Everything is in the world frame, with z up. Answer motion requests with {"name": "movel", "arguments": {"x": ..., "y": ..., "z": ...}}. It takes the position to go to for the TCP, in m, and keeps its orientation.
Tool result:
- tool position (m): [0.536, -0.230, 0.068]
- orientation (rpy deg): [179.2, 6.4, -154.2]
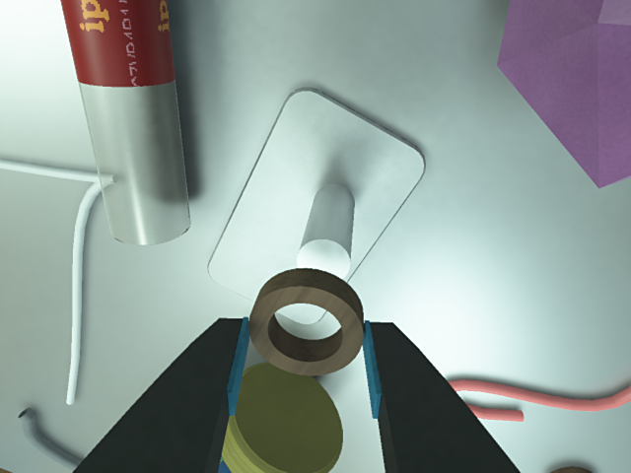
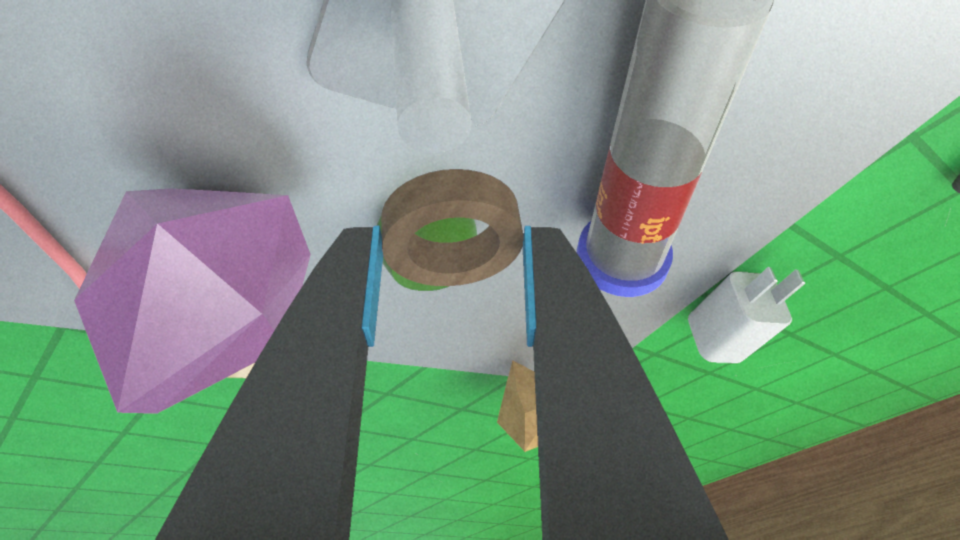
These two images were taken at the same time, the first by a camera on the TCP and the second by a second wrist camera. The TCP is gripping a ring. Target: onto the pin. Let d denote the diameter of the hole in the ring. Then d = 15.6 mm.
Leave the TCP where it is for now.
{"name": "movel", "arguments": {"x": 0.536, "y": -0.230, "z": 0.068}}
